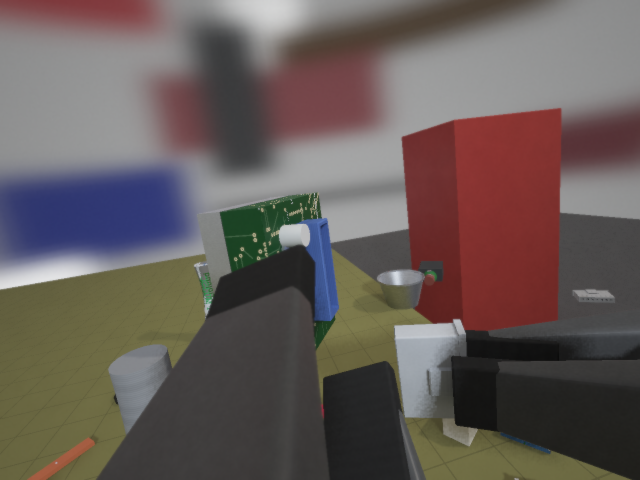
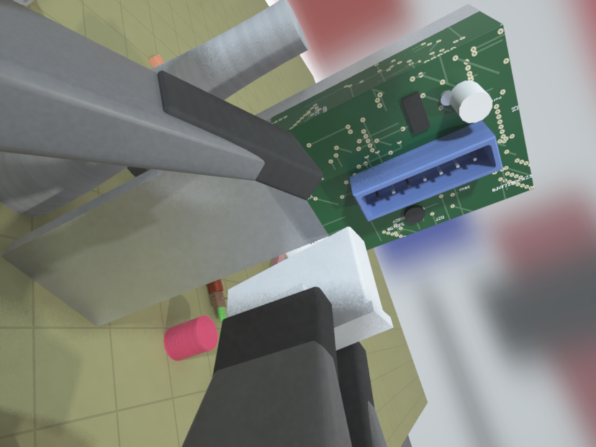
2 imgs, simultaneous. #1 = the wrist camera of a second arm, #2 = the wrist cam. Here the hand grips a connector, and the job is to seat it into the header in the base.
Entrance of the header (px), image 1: [329, 269]
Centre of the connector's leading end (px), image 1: [398, 372]
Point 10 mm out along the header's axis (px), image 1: [356, 268]
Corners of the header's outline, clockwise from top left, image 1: [320, 226], [327, 222], [338, 307], [332, 315]
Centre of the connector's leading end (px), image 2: [292, 266]
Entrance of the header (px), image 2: [426, 183]
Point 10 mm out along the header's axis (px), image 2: [437, 206]
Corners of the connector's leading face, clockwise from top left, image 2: [226, 289], [348, 224], [364, 241], [245, 301]
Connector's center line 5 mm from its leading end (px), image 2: [294, 285]
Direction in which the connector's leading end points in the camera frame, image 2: [-0.09, -0.71, 0.70]
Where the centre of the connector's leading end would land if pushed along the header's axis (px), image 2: [293, 204]
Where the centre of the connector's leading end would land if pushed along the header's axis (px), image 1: [332, 366]
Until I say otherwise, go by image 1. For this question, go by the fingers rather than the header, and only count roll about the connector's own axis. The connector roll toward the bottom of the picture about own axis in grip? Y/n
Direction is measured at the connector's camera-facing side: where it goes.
Yes
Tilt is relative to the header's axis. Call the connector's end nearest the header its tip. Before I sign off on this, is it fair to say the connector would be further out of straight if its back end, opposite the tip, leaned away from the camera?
Yes
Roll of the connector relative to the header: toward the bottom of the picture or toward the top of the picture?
Down
